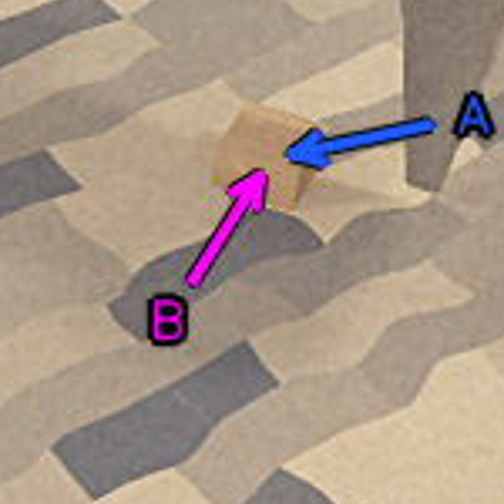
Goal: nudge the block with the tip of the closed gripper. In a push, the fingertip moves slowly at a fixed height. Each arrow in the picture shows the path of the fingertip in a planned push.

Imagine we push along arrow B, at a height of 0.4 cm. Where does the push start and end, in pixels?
From (192, 281) to (259, 176)

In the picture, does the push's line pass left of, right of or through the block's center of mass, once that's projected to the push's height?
Through it

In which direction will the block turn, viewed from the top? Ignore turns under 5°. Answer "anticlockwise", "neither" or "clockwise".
neither
